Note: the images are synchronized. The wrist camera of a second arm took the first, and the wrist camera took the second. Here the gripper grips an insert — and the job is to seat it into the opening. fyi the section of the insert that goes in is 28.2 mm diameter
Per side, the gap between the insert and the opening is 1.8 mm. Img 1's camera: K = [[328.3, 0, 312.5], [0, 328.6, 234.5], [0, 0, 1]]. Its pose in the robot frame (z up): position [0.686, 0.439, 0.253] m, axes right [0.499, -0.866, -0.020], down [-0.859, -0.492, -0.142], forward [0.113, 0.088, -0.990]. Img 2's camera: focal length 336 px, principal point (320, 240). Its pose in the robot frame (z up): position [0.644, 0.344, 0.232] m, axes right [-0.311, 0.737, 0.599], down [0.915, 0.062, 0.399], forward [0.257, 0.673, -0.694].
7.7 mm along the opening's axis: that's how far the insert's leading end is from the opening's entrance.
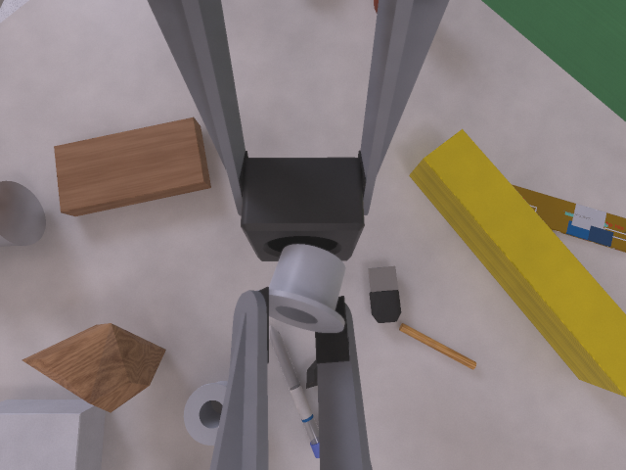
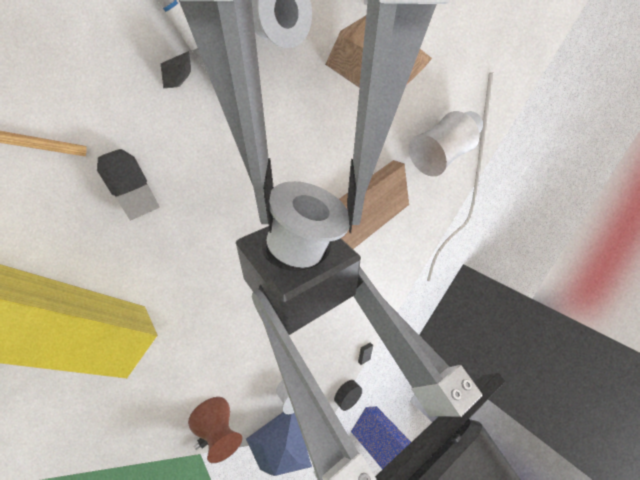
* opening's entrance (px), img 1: (302, 249)
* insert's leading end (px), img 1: (313, 261)
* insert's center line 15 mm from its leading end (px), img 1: (303, 293)
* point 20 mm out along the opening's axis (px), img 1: (302, 293)
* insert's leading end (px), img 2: (295, 245)
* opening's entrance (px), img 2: (296, 244)
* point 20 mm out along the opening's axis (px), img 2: (295, 214)
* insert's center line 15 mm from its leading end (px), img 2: (304, 222)
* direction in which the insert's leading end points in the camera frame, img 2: [-0.34, 0.70, 0.63]
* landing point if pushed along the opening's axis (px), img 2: (295, 256)
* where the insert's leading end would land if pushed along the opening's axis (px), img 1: (313, 244)
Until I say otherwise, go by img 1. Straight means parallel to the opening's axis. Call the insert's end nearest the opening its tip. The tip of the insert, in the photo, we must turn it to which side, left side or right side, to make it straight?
left
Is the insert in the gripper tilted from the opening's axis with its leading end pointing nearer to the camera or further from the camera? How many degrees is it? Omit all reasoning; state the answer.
further, 10°
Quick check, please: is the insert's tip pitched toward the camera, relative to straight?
No
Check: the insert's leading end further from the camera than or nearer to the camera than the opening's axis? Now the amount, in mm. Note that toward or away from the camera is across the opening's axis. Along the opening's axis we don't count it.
nearer, 6.6 mm
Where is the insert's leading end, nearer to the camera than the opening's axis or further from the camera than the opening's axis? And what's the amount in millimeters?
nearer, 6.6 mm
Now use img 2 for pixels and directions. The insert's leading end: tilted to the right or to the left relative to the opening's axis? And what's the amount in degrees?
left, 19°
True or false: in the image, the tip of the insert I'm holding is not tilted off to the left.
False
